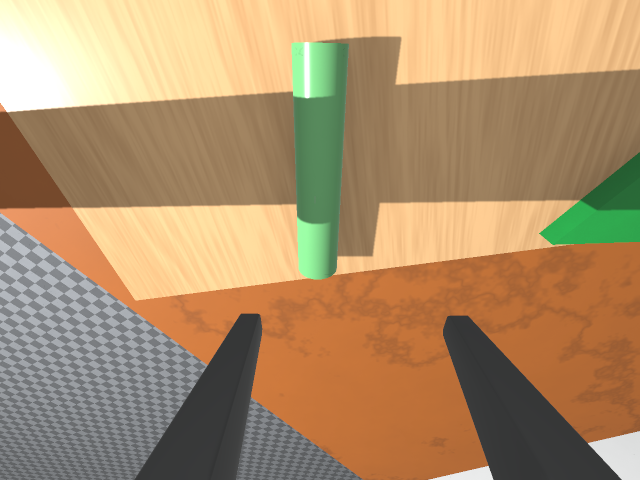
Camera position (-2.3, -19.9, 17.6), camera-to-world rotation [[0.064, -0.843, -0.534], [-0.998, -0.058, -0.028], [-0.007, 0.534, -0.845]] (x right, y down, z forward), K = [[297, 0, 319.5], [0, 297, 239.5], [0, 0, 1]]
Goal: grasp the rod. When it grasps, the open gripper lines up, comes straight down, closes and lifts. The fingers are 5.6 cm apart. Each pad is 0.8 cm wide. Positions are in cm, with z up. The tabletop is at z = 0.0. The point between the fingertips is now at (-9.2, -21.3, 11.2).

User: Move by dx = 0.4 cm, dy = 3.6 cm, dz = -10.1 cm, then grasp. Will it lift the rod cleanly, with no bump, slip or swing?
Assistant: No

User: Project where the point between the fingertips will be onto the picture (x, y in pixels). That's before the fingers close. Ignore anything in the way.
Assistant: (277, 181)

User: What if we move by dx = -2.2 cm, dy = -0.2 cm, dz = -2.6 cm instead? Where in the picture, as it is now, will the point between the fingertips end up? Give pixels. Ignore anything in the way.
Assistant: (346, 310)

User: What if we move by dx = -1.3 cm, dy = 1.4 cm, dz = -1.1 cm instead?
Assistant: (306, 321)
